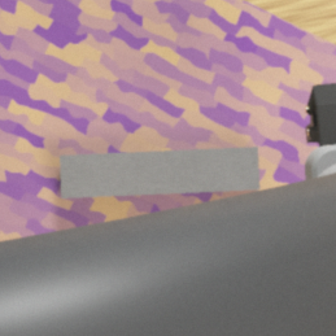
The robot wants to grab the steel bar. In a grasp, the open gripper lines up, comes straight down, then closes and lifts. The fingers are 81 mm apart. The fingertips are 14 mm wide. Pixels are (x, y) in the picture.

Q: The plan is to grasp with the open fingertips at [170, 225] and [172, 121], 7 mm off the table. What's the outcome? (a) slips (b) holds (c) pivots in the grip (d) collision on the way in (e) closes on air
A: b
